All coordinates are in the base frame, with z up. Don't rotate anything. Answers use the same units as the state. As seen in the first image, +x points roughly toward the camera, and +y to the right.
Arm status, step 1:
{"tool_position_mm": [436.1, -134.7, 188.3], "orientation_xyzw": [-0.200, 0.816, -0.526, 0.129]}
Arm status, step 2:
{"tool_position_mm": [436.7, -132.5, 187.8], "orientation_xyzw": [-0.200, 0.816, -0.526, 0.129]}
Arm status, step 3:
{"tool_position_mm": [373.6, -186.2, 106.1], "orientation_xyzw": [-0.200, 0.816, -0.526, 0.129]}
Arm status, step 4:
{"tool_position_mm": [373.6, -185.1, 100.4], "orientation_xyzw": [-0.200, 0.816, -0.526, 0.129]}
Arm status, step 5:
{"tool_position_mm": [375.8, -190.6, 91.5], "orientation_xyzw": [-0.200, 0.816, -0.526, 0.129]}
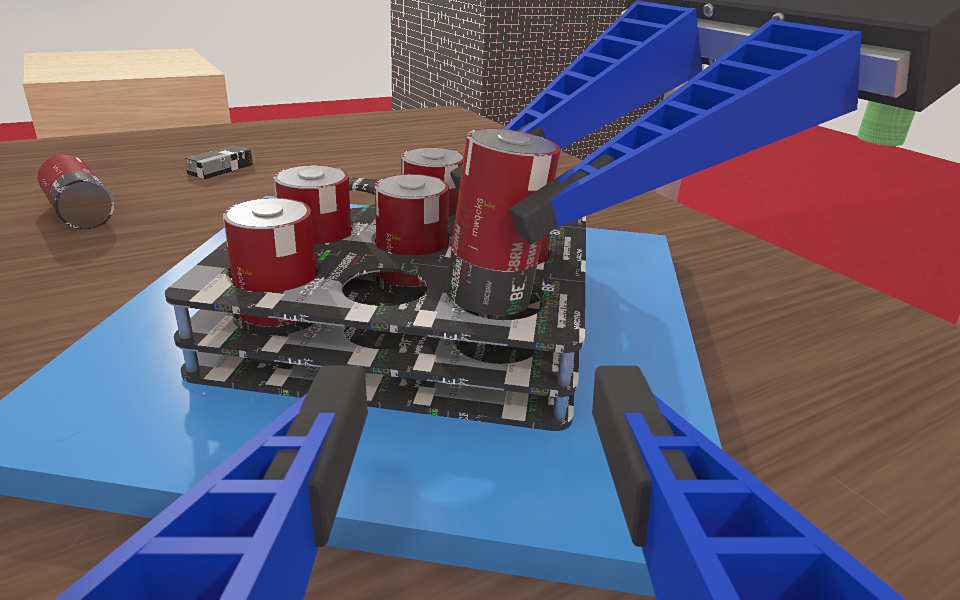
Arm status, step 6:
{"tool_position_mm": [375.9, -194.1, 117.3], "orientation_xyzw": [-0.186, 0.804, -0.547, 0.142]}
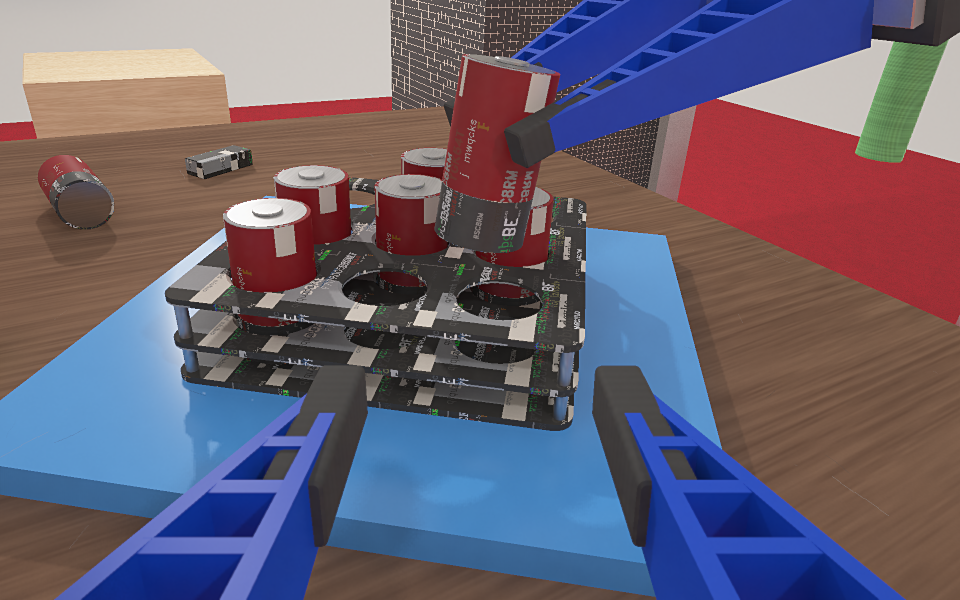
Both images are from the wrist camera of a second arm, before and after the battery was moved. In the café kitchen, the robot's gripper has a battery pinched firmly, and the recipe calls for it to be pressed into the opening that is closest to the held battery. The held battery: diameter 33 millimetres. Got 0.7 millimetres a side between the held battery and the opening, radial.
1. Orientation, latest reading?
[-0.186, 0.804, -0.547, 0.142]
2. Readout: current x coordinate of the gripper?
375.9 mm
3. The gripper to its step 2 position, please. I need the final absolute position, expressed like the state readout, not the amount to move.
[436.7, -132.5, 187.8]
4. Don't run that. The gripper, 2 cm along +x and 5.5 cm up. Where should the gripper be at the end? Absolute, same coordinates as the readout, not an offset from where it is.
[395.9, -194.1, 172.3]
